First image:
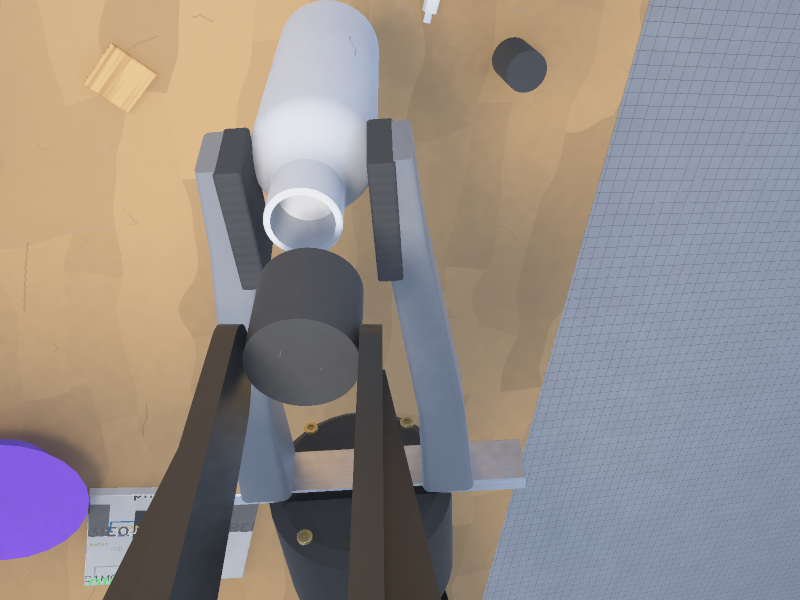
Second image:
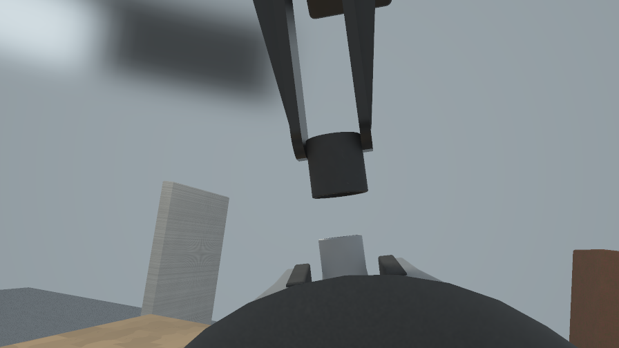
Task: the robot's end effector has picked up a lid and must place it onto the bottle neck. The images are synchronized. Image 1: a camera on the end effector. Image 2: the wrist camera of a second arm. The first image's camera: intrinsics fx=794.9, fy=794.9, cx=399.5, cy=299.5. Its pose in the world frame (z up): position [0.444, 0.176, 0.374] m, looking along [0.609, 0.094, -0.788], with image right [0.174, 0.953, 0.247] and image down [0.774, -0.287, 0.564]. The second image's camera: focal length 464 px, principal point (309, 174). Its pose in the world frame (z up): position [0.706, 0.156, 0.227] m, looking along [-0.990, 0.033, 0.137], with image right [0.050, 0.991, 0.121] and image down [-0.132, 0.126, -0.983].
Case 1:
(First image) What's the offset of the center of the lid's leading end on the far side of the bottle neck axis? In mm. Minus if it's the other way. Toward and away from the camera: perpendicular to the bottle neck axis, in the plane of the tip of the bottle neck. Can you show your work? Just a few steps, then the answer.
The first image: leading end at (310, 290), bottle neck at (302, 223)
The second image: leading end at (340, 194), bottle neck at (339, 236)
Let g be the gap along the axis, d the offset away from the first image's camera, and s the offset to the right in the first image
s ≈ 3.4 mm
In the first image it looks 12.8 mm out along the axis: 0.55 g + 0.84 d - 0.02 s = 12.8
In the second image it looks 15.3 mm out along the axis: 1.0 g - 0.02 d = 15.3
Solving: g = 15.4 mm, d = 5.2 mm
Answer: 5.2
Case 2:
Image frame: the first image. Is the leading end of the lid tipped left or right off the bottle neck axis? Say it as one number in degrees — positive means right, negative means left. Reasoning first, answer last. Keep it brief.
Leading end at (310, 290)
20 mm back along its center line: (302, 358)
If it were straight, that would be at (302, 358)
The difference has a component of 0.0 px left
At about 5.65 px/mm, that's 0.0 / 5.65 = 0.0 mm
Its tail end leans asin(0.0 / 20) = 0° that way
Answer: 0
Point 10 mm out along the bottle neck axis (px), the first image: (298, 250)
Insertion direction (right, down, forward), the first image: [-0.01, -0.62, 0.79]
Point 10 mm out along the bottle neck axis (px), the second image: (336, 210)
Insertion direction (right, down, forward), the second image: [0.12, 0.99, -0.12]
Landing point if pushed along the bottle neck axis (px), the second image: (345, 236)
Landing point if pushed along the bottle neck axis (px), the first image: (316, 246)
